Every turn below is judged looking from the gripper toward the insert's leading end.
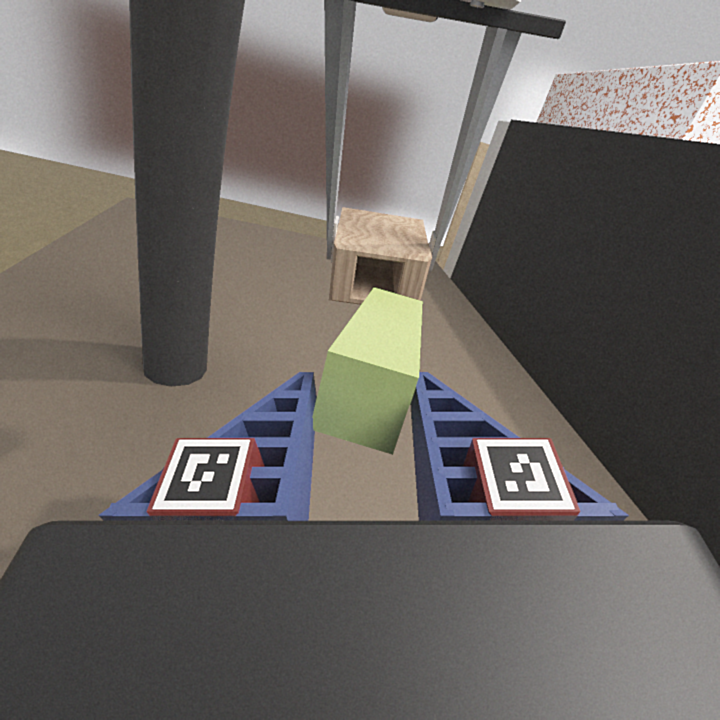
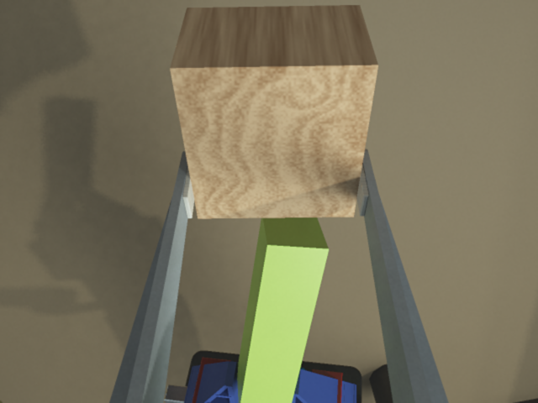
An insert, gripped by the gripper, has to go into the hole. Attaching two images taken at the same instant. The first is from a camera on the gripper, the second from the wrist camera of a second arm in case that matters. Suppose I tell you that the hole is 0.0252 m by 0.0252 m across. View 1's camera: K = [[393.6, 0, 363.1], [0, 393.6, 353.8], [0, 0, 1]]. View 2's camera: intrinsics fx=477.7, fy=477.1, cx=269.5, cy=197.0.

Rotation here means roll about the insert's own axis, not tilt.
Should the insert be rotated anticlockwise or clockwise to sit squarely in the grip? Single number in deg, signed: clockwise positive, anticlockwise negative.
-14
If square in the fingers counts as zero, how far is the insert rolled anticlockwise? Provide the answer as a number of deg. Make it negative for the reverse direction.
-14
